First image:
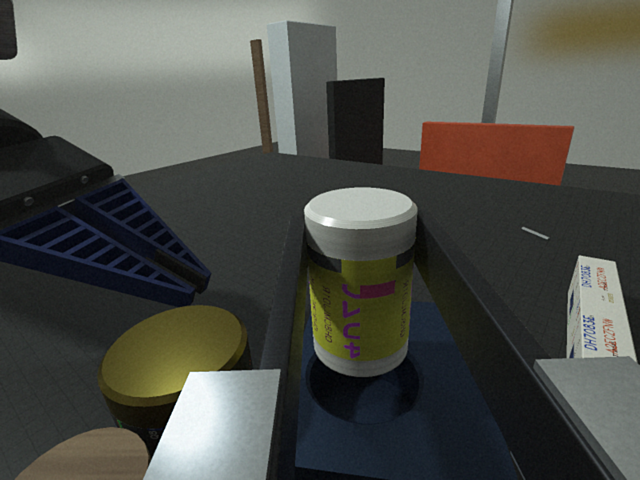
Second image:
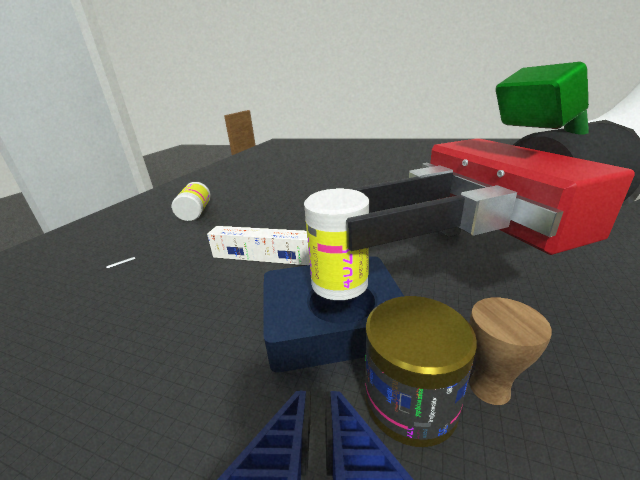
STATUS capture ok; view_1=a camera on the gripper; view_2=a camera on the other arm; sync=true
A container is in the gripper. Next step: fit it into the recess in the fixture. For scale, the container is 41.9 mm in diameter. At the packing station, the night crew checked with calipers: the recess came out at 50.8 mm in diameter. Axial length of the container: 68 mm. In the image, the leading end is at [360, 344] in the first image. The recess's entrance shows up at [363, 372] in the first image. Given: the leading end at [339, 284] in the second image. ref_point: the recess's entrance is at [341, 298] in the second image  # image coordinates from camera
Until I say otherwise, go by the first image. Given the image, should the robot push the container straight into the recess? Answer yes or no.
Yes. It's lined up and straight, so slide it straight in.
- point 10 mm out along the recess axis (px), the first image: [363, 356]
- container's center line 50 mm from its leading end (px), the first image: [359, 245]
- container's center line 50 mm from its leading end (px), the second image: [337, 223]
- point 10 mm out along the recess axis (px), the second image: [341, 288]
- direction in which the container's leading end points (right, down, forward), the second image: [0.06, 0.88, 0.47]
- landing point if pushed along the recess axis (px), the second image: [340, 300]
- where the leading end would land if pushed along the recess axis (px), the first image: [360, 369]
